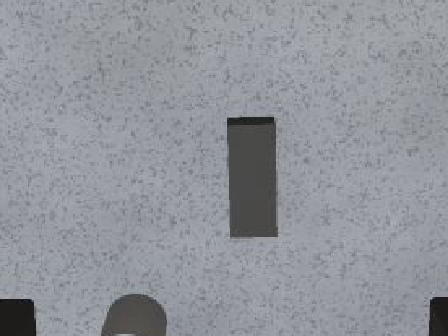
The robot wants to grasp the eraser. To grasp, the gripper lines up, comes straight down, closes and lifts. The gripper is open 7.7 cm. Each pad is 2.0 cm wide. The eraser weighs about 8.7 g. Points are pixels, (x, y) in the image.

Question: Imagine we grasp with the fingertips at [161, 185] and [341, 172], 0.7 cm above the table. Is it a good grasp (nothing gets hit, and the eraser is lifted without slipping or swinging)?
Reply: Yes
